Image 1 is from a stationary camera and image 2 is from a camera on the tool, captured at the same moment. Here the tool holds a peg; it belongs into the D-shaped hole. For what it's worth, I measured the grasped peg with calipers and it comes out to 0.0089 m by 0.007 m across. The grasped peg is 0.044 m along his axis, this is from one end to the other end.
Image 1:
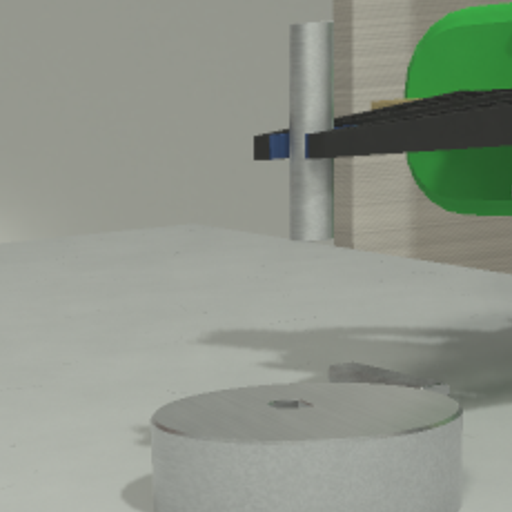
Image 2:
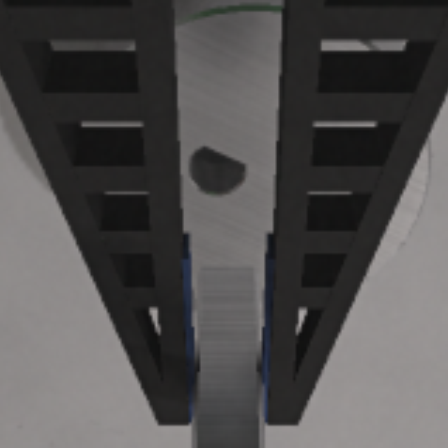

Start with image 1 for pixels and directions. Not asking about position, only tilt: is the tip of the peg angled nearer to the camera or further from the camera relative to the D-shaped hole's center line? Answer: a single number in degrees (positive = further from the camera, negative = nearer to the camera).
-1
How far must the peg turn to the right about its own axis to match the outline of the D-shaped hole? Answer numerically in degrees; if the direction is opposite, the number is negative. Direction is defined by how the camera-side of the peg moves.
-27
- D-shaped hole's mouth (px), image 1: [292, 403]
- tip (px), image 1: [311, 239]
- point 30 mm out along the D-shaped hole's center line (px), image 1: [290, 263]
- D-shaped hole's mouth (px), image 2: [216, 170]
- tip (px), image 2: [228, 279]
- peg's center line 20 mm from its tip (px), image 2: [228, 377]
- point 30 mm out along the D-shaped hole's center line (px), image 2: [215, 282]
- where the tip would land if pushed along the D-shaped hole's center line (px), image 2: [228, 147]
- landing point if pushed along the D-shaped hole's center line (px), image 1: [313, 401]
